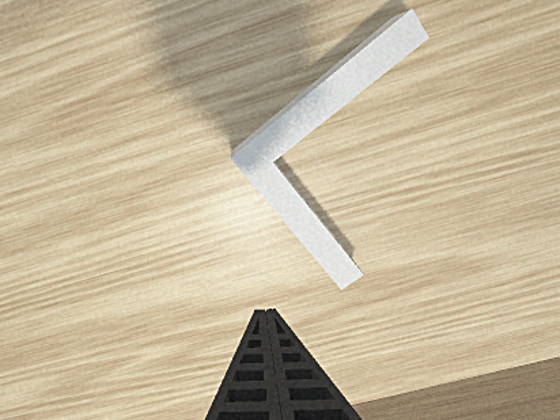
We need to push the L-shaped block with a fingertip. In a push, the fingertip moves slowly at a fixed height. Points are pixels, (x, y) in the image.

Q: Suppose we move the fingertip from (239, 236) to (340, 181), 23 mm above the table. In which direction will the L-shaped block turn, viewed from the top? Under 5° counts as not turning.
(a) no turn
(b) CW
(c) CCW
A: c

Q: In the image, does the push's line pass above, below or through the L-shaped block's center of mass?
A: Below it

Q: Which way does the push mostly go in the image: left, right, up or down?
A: right
